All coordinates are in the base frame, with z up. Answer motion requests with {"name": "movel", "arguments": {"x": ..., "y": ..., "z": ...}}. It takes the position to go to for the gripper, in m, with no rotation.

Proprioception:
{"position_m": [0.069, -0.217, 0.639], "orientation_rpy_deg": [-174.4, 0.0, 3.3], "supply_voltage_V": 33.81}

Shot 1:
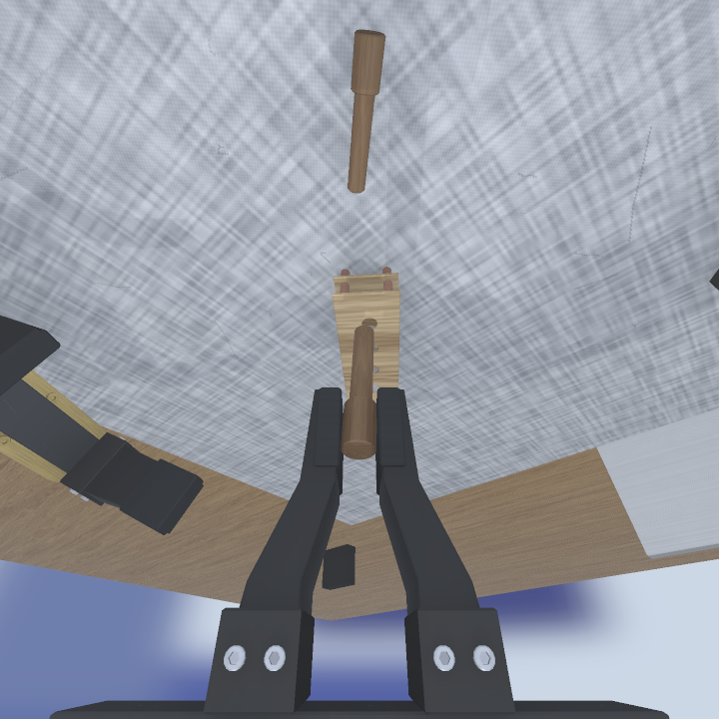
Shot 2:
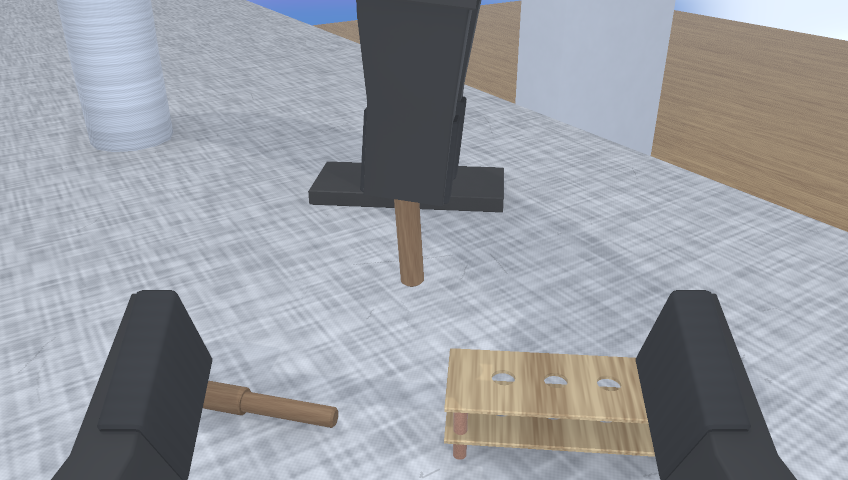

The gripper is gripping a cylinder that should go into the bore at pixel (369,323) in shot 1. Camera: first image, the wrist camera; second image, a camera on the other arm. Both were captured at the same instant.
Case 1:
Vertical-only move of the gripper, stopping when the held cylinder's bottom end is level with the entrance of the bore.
{"name": "movel", "arguments": {"x": 0.069, "y": -0.217, "z": 0.599}}
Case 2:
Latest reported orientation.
[-174.4, 0.0, 3.3]
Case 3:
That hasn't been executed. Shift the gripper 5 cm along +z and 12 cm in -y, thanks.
{"name": "movel", "arguments": {"x": 0.069, "y": -0.337, "z": 0.689}}
